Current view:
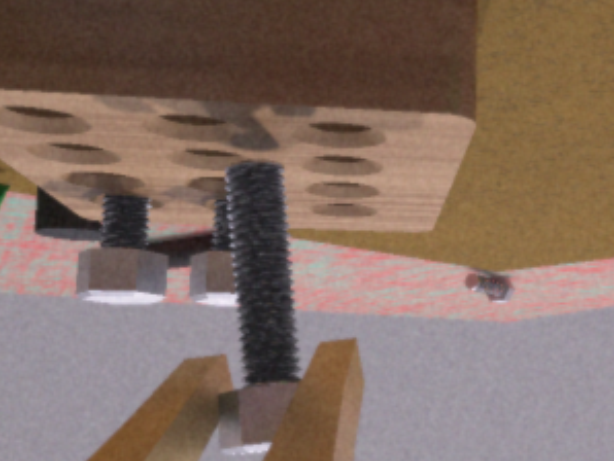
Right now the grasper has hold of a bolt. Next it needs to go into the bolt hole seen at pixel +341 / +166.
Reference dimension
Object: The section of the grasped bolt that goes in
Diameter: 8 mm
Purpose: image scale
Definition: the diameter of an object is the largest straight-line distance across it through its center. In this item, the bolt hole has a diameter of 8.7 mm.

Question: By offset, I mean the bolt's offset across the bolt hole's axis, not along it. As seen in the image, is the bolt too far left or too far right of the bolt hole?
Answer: Too far left
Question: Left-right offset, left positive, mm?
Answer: 11.7 mm
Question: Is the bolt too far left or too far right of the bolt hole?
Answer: left
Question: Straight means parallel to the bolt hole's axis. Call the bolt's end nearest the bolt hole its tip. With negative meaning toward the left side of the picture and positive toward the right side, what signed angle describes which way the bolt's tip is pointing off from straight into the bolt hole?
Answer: -7°
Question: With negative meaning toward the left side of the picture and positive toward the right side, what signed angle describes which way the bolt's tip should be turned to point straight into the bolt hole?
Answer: +7°
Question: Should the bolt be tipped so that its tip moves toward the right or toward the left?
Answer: Its tip should move toward the right.
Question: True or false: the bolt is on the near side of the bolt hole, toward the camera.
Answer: True
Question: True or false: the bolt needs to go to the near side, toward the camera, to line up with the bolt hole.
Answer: False
